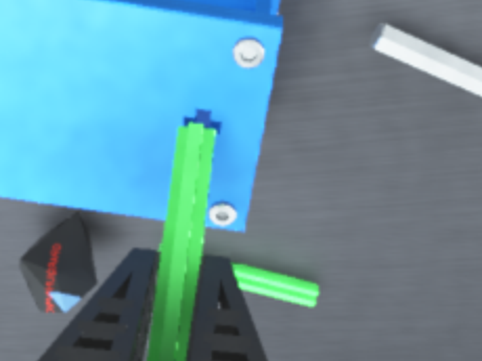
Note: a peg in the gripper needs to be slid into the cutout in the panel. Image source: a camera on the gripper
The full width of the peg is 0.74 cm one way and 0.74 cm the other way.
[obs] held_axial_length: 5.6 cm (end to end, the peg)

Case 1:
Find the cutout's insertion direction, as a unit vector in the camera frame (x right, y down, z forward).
[0.05, -0.59, 0.81]
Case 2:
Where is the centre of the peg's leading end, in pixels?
x=196, y=130
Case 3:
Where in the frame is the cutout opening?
x=201, y=125
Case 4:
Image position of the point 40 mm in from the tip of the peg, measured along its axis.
x=171, y=336
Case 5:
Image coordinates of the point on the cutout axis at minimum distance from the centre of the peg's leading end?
x=199, y=138
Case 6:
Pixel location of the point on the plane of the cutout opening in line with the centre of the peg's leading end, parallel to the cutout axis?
x=199, y=117
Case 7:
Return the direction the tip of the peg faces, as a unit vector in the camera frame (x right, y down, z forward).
[0.10, -0.95, 0.28]
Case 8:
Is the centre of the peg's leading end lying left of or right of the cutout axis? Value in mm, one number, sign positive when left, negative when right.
0.8
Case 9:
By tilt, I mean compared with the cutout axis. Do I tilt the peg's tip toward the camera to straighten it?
No.
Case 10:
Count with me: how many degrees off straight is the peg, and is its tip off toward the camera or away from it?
37 degrees, toward the camera.
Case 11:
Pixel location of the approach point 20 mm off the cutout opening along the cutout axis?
x=190, y=184
